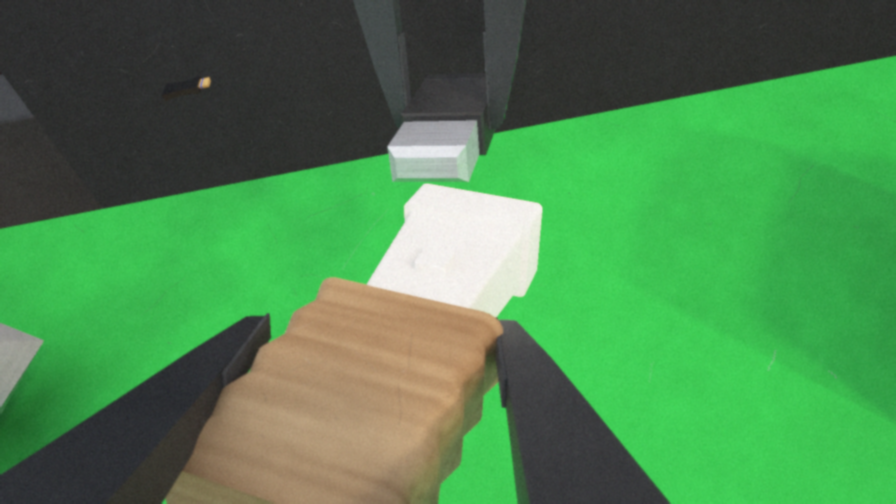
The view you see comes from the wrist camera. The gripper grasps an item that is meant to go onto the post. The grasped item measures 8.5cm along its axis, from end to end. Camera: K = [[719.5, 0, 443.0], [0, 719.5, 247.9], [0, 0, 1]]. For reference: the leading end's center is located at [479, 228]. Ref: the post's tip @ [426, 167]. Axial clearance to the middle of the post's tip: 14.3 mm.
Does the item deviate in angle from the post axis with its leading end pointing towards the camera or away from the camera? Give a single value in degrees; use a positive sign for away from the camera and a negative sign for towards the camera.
-4
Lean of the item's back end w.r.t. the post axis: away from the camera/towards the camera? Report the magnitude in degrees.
4 degrees away
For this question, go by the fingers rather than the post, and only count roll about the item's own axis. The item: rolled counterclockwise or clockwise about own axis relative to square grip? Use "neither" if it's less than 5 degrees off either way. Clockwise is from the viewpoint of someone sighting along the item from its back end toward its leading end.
neither
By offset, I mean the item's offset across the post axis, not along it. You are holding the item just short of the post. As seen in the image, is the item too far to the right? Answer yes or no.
Yes
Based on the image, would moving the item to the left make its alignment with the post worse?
No
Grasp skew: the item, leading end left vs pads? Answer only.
no
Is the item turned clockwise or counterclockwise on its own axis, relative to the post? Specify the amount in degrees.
6 degrees clockwise
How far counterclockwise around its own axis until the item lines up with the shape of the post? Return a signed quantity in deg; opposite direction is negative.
6
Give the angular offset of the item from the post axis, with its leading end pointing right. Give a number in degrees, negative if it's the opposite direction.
9
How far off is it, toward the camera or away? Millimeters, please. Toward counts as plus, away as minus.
-1 mm
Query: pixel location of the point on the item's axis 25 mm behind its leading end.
[438, 288]
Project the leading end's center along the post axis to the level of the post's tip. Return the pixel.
[488, 199]
